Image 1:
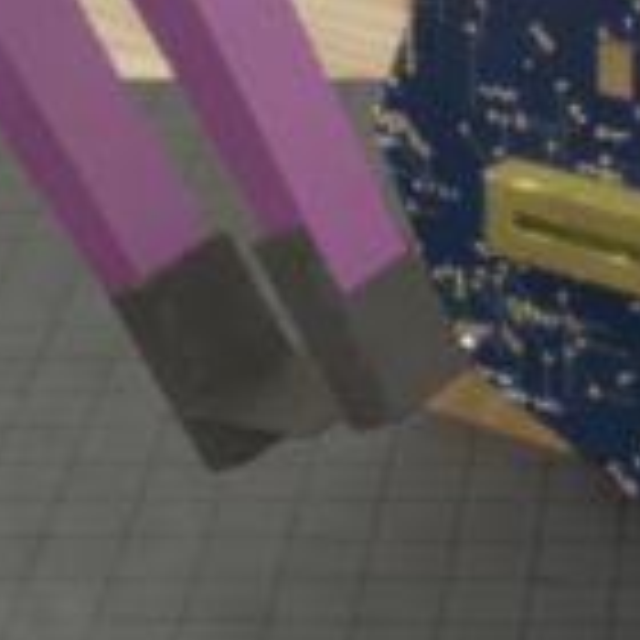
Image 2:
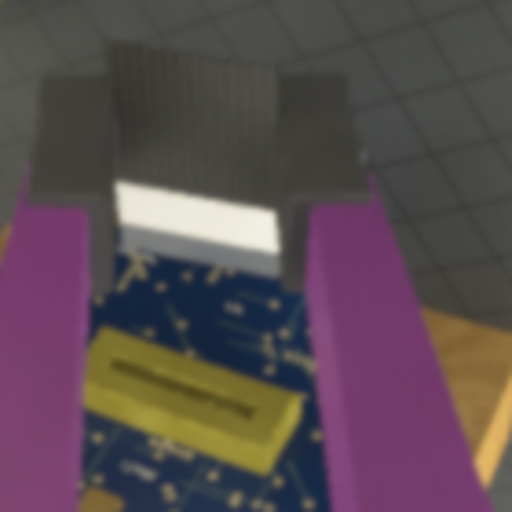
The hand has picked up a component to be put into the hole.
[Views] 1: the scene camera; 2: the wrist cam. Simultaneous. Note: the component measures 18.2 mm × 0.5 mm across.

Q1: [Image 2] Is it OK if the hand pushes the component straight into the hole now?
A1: Not yet. Twist the component 9 deg clockwise, as seen from its rear end. Shift the component 3.1 mm left. Then guide it straight in.
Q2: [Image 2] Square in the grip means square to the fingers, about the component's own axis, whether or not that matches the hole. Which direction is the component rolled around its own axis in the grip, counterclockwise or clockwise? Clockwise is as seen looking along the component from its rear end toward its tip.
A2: clockwise
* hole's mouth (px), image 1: (584, 241)
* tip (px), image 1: (429, 320)
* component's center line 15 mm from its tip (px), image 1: (335, 372)
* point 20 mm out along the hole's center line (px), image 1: (469, 305)
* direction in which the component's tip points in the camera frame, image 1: [0.57, -0.39, 0.72]
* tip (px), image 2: (200, 259)
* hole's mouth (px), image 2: (181, 386)
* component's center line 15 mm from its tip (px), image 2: (195, 163)
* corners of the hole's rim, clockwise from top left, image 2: (115, 355), (257, 406), (250, 417), (108, 365)
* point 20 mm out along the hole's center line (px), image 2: (174, 278)
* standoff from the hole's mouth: 23.2 mm
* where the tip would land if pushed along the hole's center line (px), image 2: (207, 386)
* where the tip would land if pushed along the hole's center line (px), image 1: (563, 246)
